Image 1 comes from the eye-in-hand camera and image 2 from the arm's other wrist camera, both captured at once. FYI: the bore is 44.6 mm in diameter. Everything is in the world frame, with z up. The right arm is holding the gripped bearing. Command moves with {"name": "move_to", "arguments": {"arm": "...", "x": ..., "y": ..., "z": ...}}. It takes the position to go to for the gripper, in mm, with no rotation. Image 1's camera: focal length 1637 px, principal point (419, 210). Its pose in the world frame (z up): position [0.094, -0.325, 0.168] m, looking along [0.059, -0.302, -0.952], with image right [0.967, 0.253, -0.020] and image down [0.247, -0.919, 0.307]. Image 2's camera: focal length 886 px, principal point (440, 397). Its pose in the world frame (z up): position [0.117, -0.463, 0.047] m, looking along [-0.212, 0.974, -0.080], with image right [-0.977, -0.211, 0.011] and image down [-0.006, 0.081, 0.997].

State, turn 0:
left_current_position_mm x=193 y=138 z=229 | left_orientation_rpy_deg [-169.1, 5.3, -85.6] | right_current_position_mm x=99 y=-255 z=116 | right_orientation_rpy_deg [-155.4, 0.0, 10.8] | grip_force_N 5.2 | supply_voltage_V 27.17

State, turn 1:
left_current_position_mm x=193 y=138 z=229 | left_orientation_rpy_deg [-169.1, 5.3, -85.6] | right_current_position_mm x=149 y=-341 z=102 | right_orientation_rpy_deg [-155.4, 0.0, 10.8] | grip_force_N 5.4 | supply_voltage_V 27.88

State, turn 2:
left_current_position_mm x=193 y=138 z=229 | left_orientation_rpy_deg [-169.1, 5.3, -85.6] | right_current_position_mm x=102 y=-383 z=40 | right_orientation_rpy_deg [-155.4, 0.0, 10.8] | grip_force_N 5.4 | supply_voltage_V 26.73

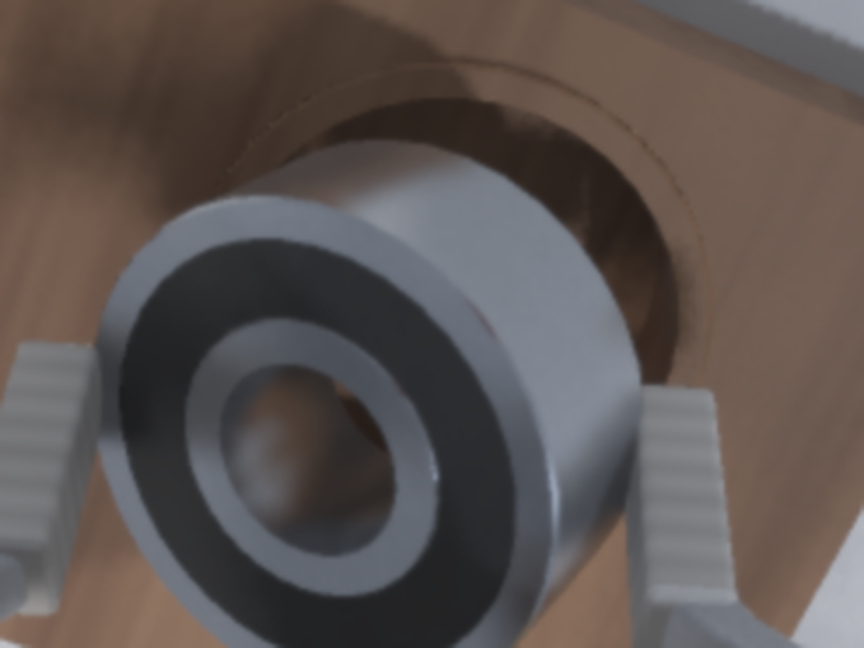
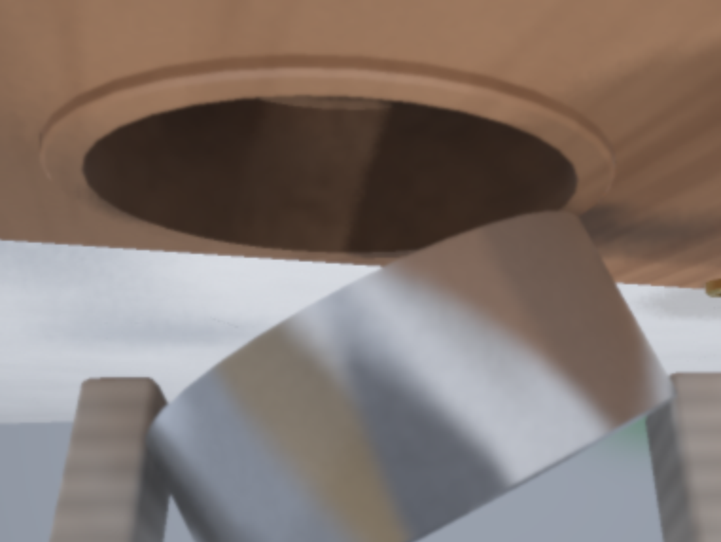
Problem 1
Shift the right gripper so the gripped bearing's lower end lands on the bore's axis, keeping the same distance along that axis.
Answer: {"name": "move_to", "arguments": {"arm": "right", "x": 105, "y": -382, "z": 40}}
